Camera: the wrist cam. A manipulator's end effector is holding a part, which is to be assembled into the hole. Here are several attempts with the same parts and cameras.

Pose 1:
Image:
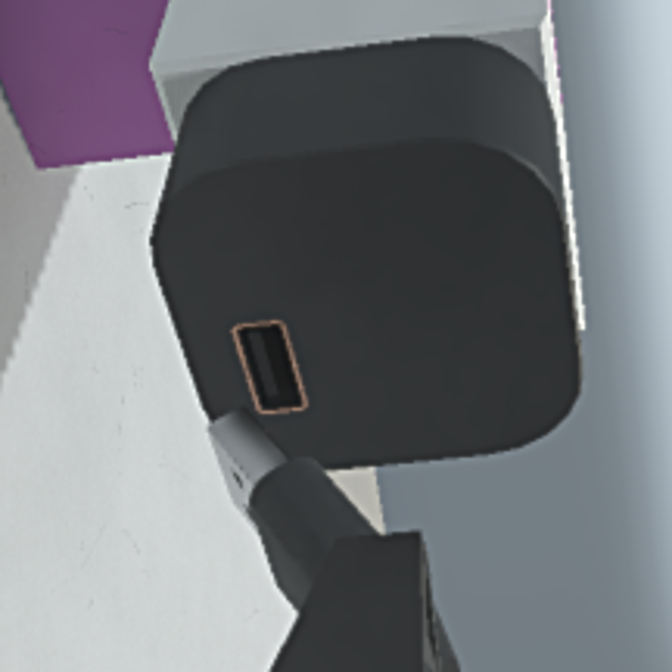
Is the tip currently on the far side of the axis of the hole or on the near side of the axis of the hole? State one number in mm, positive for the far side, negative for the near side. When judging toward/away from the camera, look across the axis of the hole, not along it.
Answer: +1.3
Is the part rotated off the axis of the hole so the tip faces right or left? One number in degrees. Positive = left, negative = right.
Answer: +33
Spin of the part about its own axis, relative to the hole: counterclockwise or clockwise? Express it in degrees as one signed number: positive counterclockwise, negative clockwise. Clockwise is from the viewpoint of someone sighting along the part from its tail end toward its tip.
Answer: 0
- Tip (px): [237, 454]
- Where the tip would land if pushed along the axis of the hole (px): [250, 374]
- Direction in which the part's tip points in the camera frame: [-0.57, -0.47, 0.67]

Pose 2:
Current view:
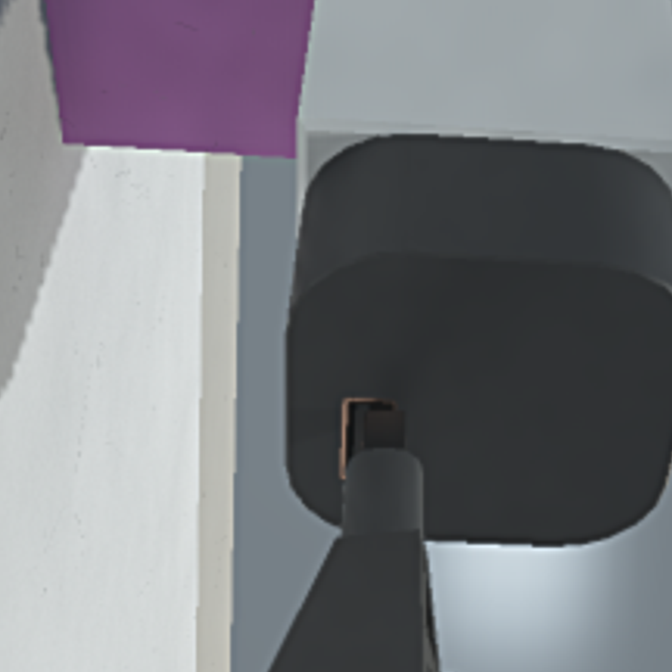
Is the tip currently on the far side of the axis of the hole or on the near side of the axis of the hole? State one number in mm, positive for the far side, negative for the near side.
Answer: +0.5
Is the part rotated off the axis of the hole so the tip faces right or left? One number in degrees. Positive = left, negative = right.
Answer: +1
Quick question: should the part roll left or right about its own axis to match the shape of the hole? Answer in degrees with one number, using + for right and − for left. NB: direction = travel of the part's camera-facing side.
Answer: +3
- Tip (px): [386, 457]
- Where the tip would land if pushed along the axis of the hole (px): [386, 444]
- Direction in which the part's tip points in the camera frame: [-0.04, -0.41, 0.91]

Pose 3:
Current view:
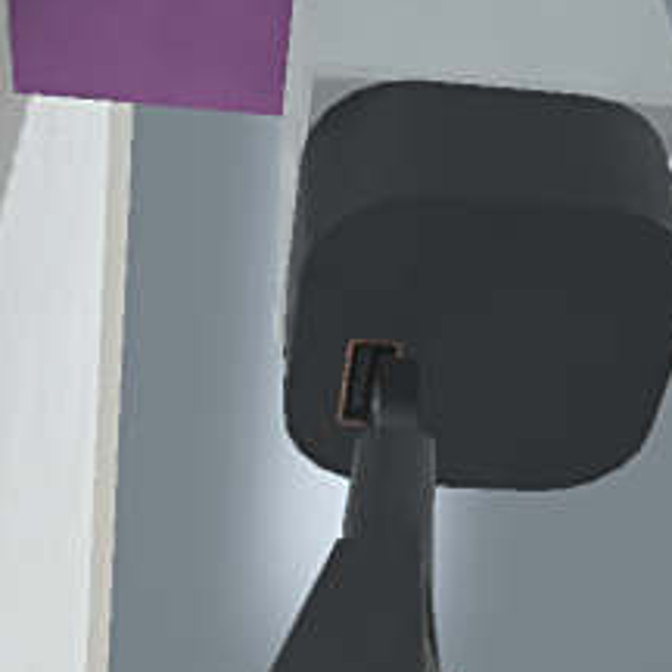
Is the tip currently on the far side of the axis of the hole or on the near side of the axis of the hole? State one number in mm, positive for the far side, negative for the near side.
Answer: -4.1
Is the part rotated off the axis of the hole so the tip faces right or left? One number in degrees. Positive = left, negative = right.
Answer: -4
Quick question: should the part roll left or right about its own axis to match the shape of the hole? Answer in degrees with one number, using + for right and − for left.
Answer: -1
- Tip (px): [392, 395]
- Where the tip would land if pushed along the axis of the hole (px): [390, 356]
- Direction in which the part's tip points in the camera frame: [0.00, -0.65, 0.76]

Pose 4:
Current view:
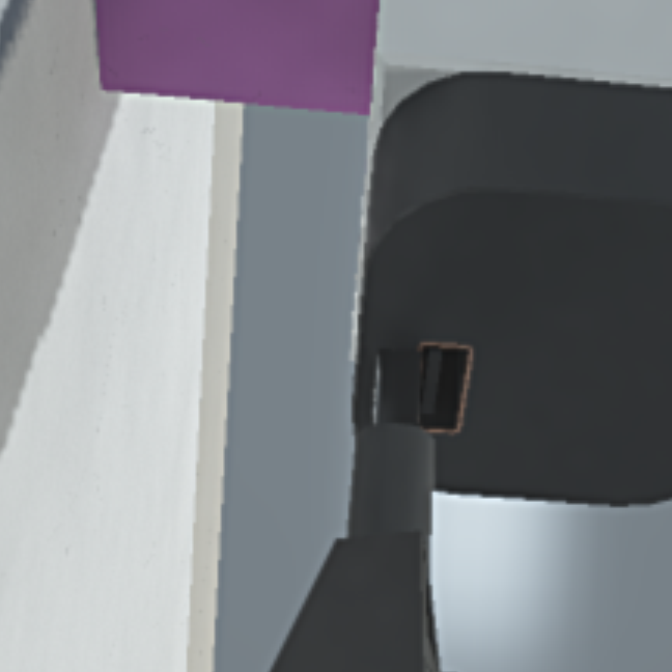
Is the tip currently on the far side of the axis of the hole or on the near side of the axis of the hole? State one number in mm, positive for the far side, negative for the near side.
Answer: -0.4
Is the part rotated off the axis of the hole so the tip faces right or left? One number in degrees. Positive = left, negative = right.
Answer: -1
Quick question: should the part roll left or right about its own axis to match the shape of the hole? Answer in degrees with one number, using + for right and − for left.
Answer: 0
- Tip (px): [396, 387]
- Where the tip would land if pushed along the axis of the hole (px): [396, 384]
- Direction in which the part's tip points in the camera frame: [0.01, -0.68, 0.73]

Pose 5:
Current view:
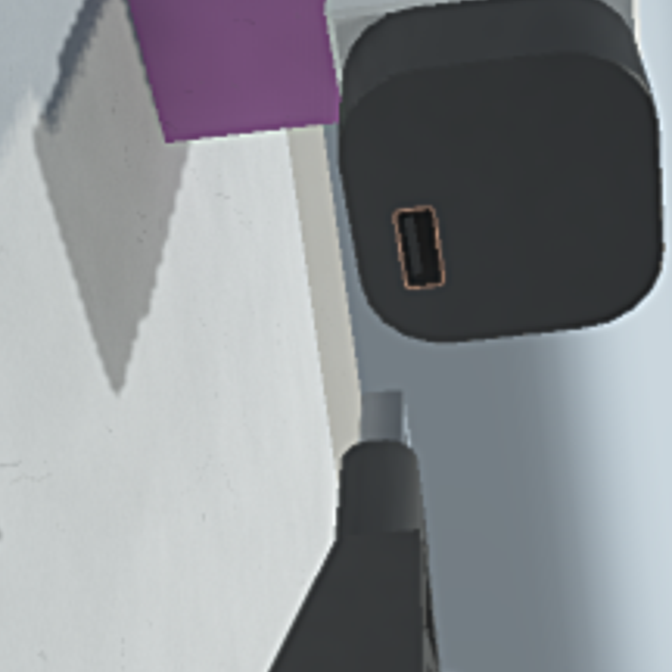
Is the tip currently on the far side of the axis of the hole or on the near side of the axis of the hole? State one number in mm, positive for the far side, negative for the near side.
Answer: -7.2
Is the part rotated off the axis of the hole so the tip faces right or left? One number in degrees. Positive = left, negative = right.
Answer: -1
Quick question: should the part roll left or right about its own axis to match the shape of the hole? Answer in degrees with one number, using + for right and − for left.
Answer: -2
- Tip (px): [388, 435]
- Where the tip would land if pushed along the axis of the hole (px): [390, 204]
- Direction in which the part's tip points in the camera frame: [-0.03, -0.49, 0.87]

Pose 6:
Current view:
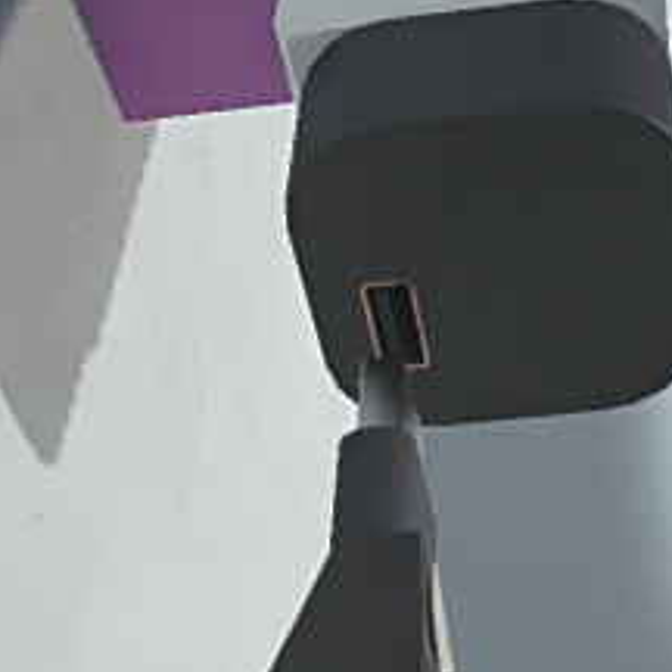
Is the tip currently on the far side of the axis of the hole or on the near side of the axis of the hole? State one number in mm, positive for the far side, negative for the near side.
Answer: 0.0
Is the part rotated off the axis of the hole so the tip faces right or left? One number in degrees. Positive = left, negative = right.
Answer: 0
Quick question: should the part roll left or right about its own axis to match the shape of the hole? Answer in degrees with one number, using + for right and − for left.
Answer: 0
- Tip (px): [392, 395]
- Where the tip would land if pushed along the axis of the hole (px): [395, 326]
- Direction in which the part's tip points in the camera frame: [0.00, -0.65, 0.76]

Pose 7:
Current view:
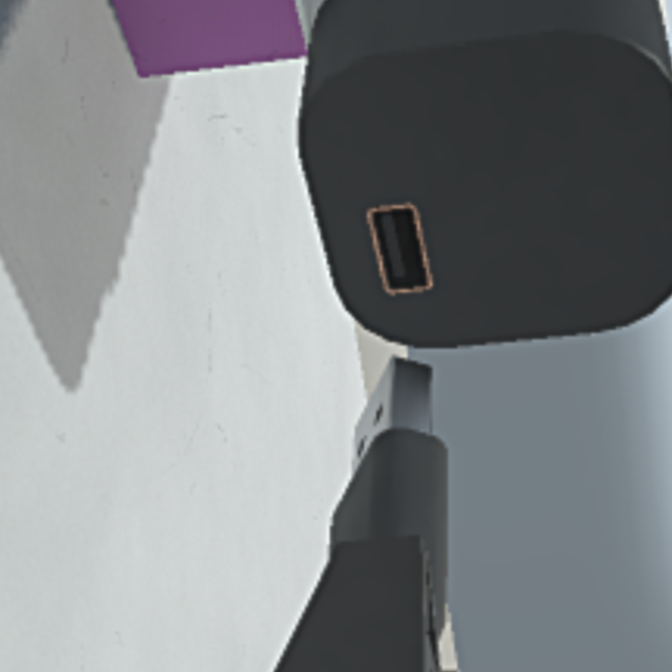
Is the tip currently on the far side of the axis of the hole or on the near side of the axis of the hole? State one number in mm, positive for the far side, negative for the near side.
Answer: 0.0
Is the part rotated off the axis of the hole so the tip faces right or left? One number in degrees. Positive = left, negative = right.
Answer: 0
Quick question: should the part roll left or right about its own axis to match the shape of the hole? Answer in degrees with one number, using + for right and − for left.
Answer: -30
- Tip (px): [392, 396]
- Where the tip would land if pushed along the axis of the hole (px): [399, 249]
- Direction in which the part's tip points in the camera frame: [0.00, -0.65, 0.76]
